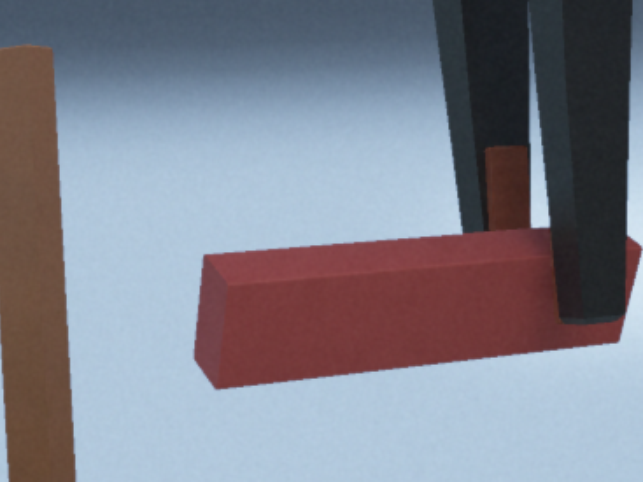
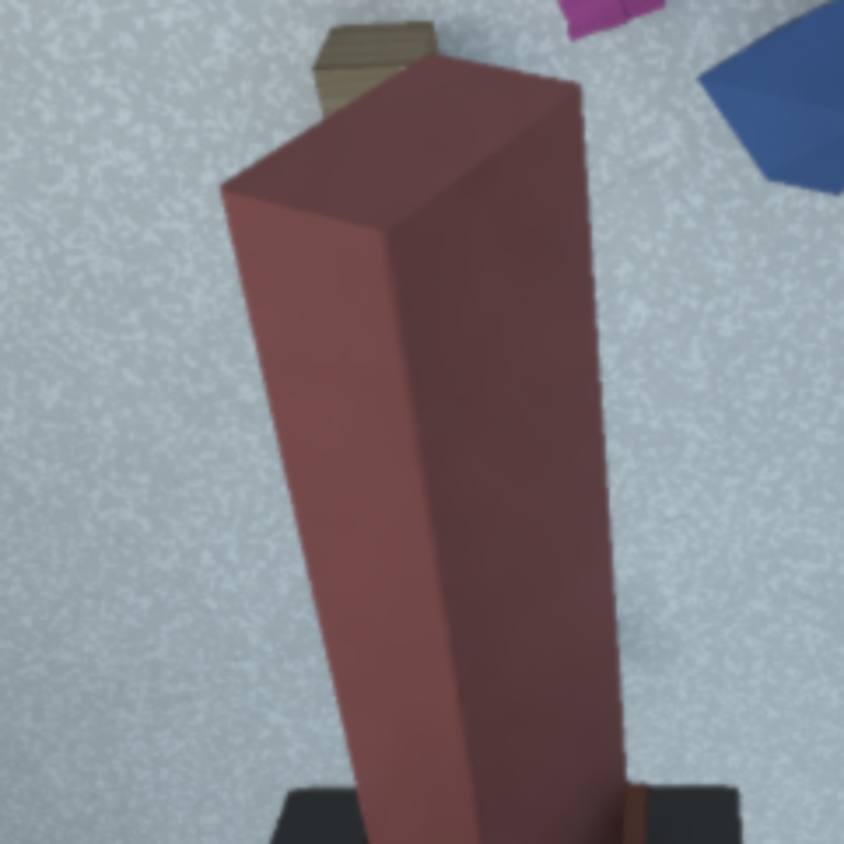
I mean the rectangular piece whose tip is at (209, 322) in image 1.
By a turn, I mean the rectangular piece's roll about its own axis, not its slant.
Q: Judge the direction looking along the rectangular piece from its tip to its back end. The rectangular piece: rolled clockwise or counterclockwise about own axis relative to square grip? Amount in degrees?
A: 26 deg clockwise

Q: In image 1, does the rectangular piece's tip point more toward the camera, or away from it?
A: Toward

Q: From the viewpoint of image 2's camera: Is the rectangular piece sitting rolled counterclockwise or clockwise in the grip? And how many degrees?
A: 26 deg clockwise
